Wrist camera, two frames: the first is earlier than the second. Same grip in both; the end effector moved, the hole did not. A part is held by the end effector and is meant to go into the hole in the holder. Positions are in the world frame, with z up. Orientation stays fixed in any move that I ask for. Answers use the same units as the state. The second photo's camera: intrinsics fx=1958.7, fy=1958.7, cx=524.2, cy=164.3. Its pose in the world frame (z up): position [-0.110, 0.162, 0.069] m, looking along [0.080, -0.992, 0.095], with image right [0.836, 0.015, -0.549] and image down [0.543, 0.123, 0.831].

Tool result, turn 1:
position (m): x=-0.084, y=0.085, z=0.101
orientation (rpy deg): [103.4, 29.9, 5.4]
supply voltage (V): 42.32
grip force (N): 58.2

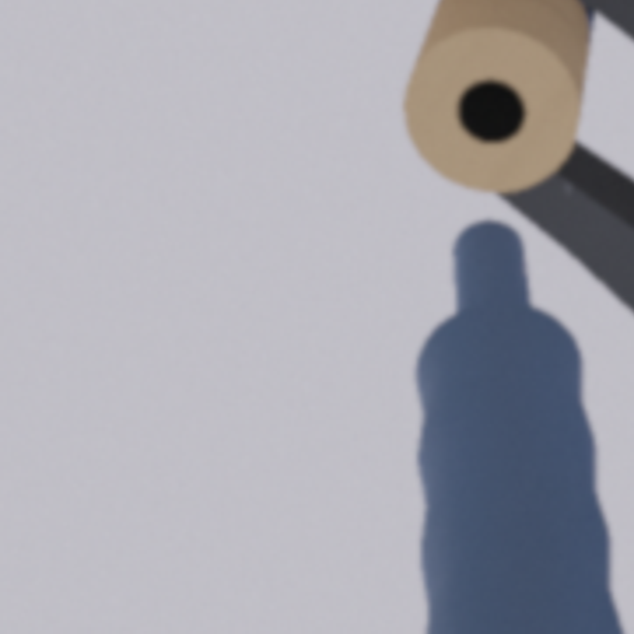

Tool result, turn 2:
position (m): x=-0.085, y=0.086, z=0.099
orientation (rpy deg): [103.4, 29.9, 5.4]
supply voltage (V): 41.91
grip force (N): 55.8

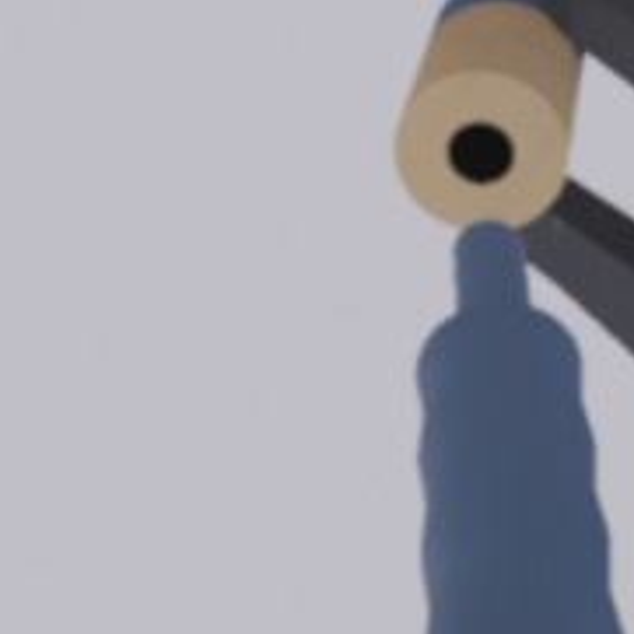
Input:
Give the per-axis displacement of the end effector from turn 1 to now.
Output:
x=-0.001, y=0.001, z=-0.002
